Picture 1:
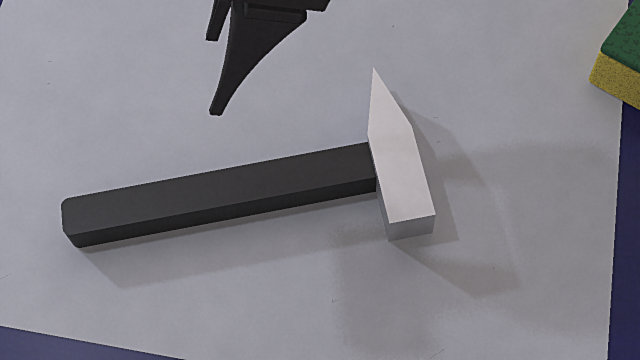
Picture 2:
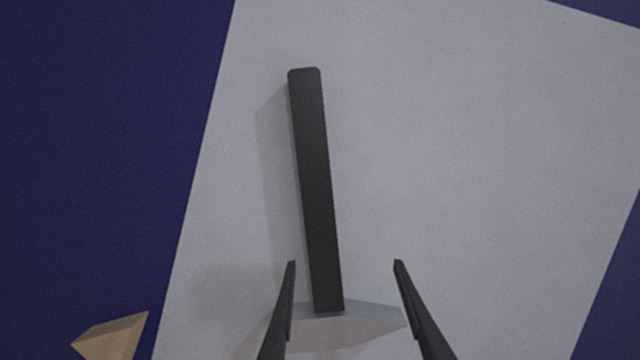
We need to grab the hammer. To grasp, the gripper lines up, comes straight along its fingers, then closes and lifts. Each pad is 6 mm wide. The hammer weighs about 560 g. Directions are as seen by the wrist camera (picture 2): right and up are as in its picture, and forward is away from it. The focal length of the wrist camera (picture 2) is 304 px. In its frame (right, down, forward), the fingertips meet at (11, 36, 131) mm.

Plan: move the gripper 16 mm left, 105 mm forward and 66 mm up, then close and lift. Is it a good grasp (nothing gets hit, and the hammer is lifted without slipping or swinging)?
No.

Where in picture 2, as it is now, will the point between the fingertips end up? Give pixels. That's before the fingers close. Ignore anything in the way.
(313, 142)

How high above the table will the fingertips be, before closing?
12 mm

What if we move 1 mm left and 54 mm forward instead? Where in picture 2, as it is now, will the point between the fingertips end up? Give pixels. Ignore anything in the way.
(335, 239)

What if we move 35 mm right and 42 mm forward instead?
(399, 243)

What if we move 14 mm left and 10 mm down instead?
(312, 287)

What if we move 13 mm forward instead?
(342, 256)

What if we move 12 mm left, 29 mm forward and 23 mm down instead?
(317, 293)

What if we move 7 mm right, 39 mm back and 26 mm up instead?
(377, 213)

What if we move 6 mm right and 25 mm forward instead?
(352, 250)

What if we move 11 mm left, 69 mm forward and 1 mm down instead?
(319, 236)
